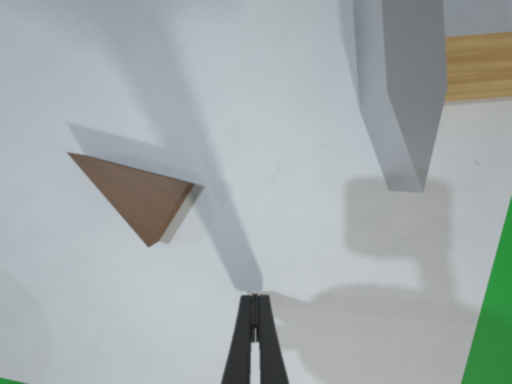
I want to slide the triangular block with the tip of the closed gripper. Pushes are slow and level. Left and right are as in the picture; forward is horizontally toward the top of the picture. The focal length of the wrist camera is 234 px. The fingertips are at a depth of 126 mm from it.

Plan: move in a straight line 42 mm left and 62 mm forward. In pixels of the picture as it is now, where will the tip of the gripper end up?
(174, 185)

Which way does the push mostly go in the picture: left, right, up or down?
up

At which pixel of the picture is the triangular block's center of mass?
(140, 194)

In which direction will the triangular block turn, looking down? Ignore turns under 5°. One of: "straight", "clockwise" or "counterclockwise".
counterclockwise

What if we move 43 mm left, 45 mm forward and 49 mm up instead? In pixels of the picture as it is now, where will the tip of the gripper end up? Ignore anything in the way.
(120, 240)

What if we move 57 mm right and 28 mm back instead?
(359, 352)

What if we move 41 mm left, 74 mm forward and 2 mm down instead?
(178, 162)

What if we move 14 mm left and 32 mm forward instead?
(229, 241)

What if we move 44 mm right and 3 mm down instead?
(335, 298)
